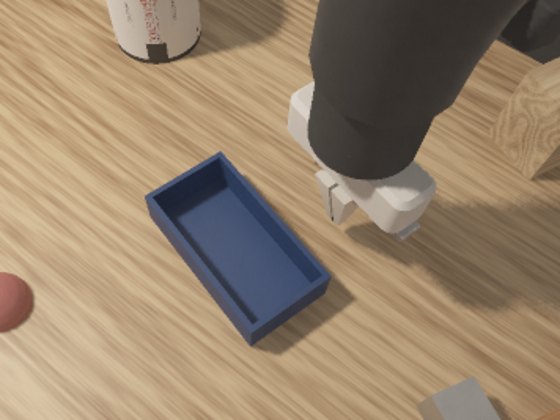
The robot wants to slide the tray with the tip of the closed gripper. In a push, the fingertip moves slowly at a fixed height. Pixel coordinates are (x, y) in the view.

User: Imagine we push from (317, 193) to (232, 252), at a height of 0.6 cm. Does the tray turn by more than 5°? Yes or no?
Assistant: No
